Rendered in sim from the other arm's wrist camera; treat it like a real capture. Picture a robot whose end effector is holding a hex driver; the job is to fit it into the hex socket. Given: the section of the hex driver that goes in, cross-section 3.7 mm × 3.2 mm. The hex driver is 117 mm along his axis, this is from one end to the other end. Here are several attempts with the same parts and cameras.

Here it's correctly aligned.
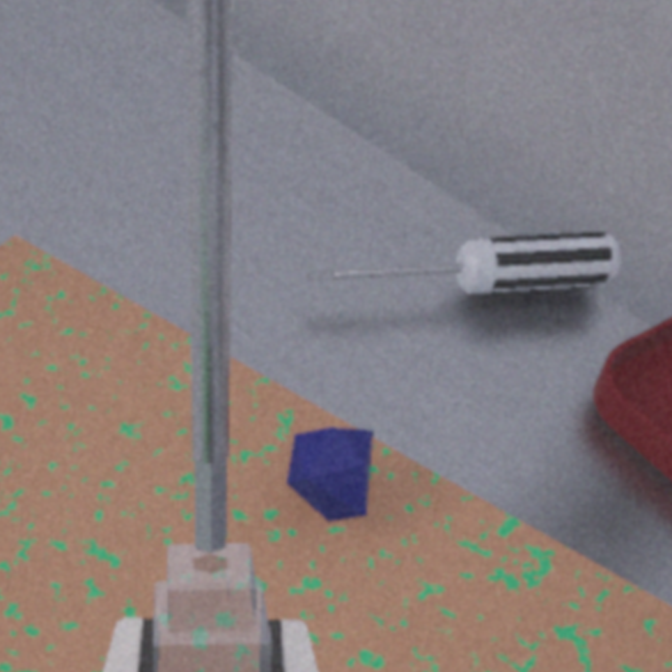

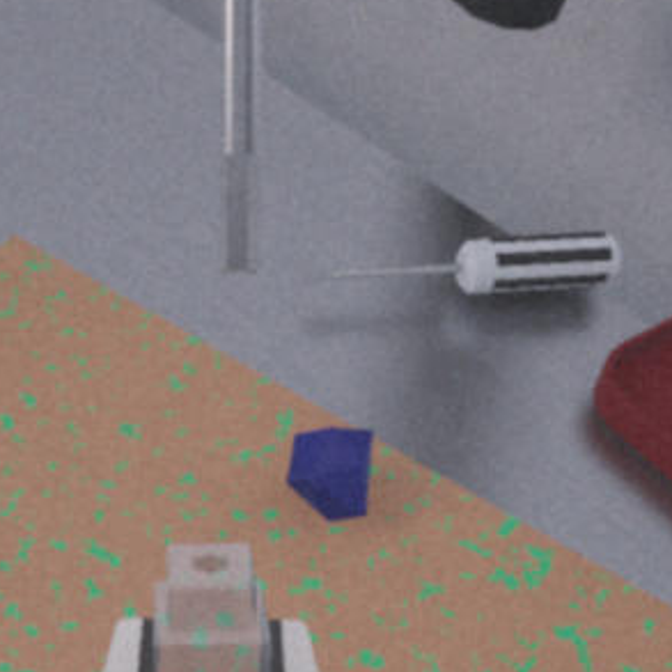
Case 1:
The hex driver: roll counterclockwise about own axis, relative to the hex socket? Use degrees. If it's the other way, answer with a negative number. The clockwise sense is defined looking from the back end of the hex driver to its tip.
19
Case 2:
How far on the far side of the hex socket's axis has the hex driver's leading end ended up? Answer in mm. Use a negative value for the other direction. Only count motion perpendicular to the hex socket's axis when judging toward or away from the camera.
1.3
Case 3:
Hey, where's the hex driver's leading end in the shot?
[239, 272]
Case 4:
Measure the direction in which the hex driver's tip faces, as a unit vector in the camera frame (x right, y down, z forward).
[-0.01, 0.97, 0.24]

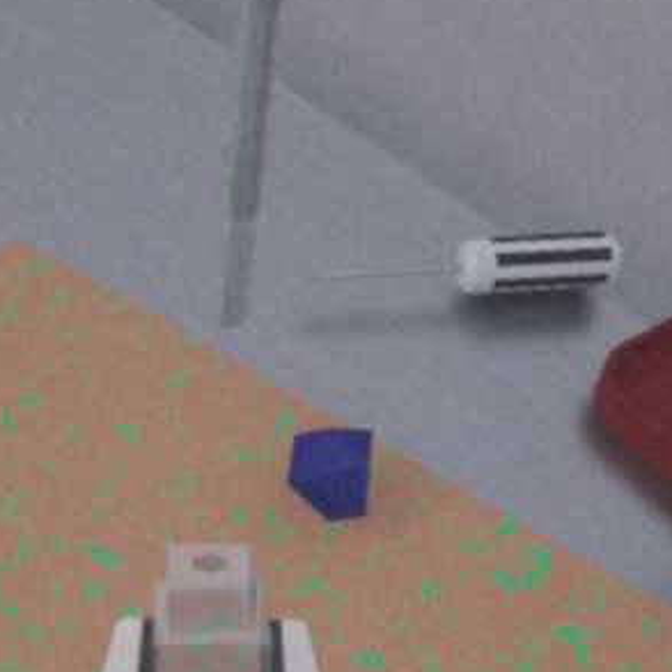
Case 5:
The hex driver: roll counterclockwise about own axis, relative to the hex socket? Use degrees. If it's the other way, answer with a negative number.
-18
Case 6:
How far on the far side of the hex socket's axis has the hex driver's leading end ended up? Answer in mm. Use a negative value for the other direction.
0.1
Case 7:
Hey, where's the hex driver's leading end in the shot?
[225, 322]
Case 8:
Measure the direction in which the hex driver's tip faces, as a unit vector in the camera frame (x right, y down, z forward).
[-0.11, 0.83, 0.54]

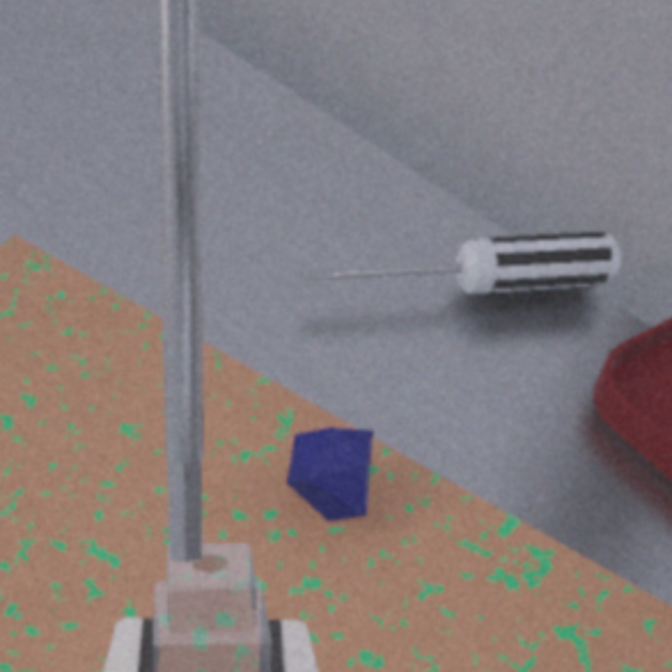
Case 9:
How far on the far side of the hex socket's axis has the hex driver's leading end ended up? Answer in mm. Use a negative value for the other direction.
-4.6
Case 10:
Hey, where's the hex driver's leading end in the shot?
[186, 557]
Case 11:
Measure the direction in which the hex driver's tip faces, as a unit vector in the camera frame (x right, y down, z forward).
[0.00, 0.95, 0.31]

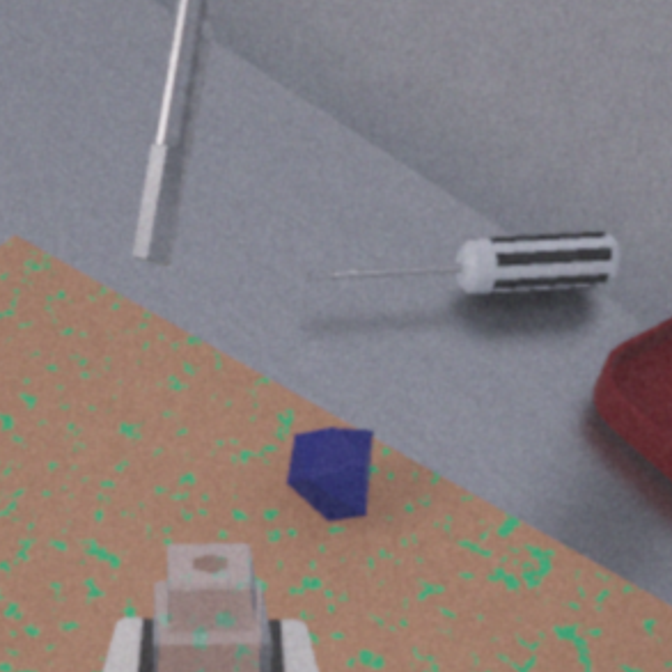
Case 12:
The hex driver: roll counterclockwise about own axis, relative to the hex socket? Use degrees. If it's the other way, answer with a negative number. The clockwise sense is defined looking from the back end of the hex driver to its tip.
-15
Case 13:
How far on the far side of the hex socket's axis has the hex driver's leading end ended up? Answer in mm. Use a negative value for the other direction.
3.2
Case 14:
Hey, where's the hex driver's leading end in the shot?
[151, 262]
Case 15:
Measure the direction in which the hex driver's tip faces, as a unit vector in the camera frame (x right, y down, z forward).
[-0.20, 0.96, 0.21]
